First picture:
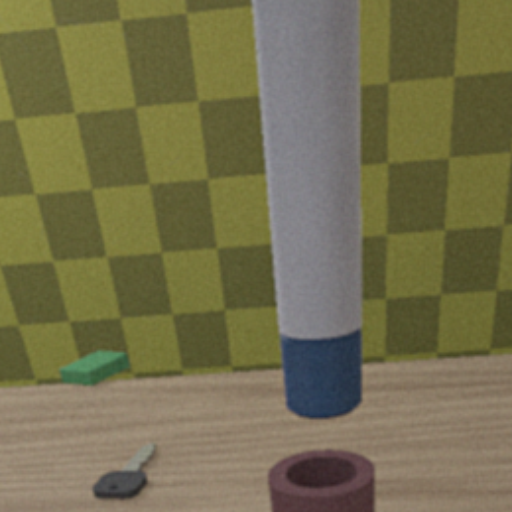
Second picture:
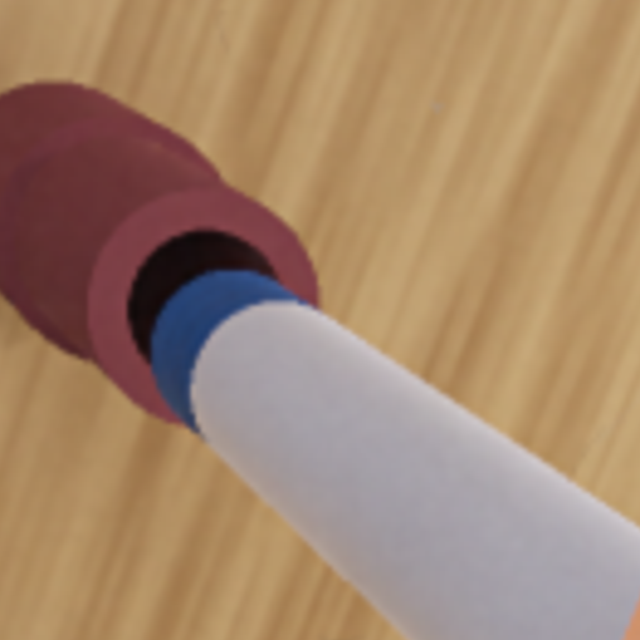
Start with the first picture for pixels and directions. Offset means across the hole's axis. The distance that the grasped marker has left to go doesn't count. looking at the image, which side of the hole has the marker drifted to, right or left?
right
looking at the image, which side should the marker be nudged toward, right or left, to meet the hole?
left
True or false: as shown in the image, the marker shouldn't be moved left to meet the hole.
False
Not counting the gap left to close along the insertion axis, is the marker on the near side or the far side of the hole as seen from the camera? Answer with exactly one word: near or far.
near
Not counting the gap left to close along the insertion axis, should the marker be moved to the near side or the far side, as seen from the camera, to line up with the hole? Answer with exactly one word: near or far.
far
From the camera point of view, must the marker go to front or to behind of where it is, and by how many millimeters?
To behind, 1.5 mm
